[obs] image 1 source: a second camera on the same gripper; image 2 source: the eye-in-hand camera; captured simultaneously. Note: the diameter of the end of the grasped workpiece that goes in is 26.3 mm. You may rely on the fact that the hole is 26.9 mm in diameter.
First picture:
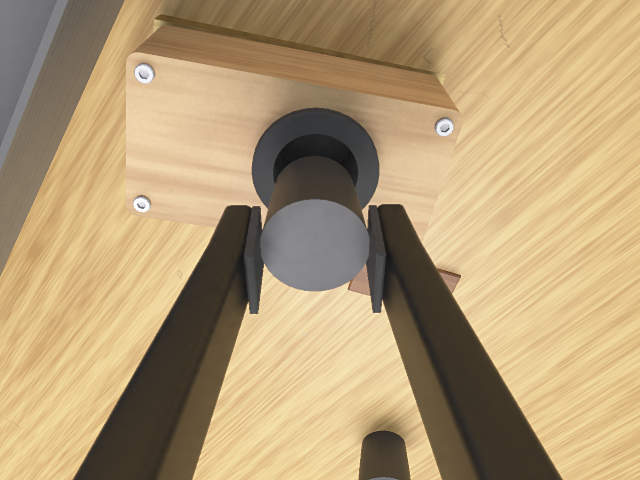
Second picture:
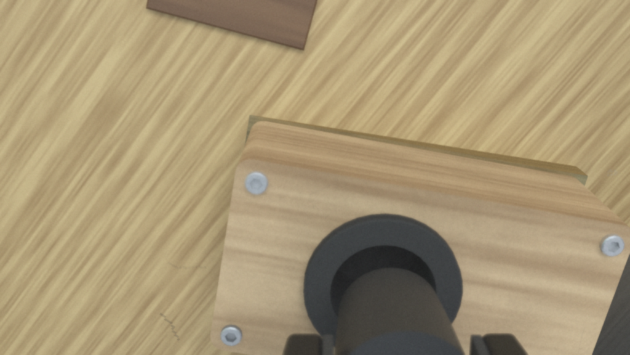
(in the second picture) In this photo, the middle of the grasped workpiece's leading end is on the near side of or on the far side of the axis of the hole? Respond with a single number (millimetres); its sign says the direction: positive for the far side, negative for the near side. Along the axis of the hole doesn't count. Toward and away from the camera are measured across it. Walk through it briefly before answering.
The second picture: leading end at (389, 313), hole at (383, 293)
The first picture: leading end at (314, 193), hole at (315, 174)
Let g be the gap along the axis, d the offset away from the second picture's camera, and s the offset to the right in the second picture
s ≈ 0.6 mm
In the second picture it looks 4.8 mm out along the axis: 0.49 g + 0.87 d = 4.8
In the first picture it looks 5.6 mm out along the axis: 0.43 g - 0.89 d + 0.16 s = 5.6
Solving: g = 11.2 mm, d = -0.8 mm
=> -0.8

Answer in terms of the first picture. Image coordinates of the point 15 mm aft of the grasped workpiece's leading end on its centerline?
(314, 218)

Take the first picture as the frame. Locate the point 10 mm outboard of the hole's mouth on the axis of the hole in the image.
(315, 188)

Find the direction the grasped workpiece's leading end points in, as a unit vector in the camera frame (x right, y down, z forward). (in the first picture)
[-0.01, -0.54, 0.84]

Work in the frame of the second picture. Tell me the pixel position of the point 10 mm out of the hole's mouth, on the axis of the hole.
(386, 314)

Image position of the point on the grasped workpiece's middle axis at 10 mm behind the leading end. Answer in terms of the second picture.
(393, 336)

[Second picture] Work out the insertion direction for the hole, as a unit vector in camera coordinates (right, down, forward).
[0.01, -0.33, 0.94]

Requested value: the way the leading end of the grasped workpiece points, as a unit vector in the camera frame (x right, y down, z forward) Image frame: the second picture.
[0.01, -0.33, 0.94]

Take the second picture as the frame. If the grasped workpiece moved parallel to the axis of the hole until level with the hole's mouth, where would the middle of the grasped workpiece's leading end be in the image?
(385, 290)

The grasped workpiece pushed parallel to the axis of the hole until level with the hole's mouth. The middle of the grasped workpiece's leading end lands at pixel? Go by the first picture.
(314, 176)
